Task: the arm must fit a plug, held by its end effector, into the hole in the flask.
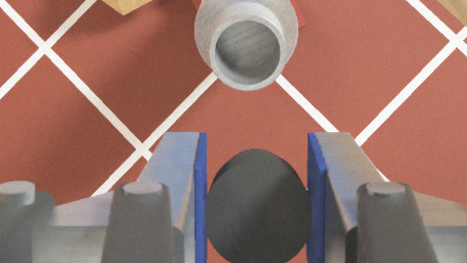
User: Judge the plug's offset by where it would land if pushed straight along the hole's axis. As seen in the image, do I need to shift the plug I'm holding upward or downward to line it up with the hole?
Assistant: upward
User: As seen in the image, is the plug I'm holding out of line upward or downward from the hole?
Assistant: downward
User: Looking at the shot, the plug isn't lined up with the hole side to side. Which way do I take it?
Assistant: Left
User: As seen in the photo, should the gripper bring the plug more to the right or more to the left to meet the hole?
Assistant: It should bring it more to the left.
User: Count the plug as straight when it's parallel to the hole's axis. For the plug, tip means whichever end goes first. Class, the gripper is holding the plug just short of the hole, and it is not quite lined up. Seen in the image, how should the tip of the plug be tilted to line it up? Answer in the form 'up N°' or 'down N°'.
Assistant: up 7.1°
